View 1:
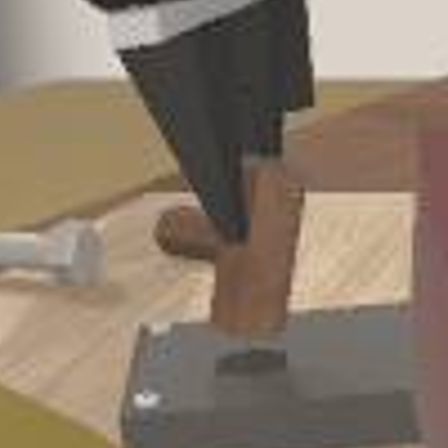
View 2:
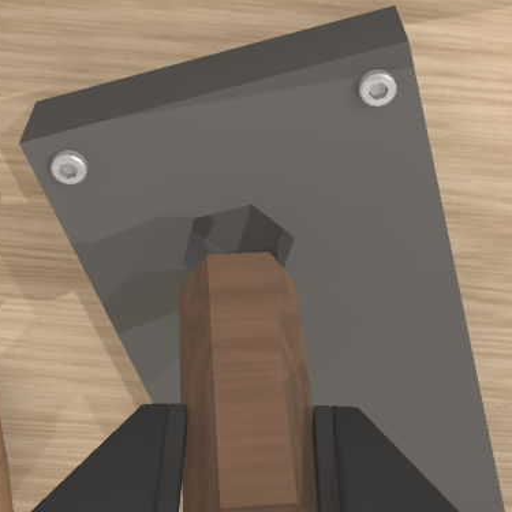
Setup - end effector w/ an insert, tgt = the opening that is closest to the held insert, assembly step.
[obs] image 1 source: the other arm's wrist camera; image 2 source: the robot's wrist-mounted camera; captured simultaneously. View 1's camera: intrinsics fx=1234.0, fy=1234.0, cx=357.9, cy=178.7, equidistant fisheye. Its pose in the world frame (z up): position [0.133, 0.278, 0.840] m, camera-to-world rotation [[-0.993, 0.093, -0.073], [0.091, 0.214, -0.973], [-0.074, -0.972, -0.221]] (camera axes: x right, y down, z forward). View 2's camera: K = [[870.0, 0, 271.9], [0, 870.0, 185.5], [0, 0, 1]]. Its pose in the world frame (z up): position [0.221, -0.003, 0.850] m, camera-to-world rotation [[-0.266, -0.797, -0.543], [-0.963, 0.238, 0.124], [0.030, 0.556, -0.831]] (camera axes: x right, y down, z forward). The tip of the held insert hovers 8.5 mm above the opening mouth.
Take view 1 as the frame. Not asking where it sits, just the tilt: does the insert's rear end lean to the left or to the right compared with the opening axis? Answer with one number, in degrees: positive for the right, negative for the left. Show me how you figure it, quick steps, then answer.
Tip at (246, 326)
30 mm back along its center line: (266, 194)
If it were straight, that would be at (233, 193)
The difference has a component of 32.7 px to the right
At about 4.69 px/mm, that's 32.7 / 4.69 = 7.0 mm
Its rear end leans asin(7.0 / 30) = 13° that way, so its tip points to the left
So: 13
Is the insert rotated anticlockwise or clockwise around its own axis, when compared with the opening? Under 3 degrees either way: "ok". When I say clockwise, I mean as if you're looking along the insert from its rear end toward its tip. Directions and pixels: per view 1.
Clockwise
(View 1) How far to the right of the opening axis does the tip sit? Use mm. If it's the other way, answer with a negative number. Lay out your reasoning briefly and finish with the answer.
Tip at (246, 326), opening at (251, 362)
Gap along the axis ≈ 8.5 mm
Pushed straight in, it lands at (250, 362)
Its miss has a component of 0.9 px to the left
Scale that way ≈ 4.51 px/mm
Offset = 0.9 / 4.51 = 0.2 mm
So: -0.2
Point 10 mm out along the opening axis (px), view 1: (247, 319)
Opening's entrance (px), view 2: (237, 251)
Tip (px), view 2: (237, 285)
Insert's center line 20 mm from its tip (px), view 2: (247, 406)
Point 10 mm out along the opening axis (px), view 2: (237, 293)
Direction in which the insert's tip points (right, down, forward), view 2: [-0.09, -0.73, 0.68]
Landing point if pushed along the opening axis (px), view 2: (237, 250)
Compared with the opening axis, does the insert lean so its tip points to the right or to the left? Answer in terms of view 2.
Left
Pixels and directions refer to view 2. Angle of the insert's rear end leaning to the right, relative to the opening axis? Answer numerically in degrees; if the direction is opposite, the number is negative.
4
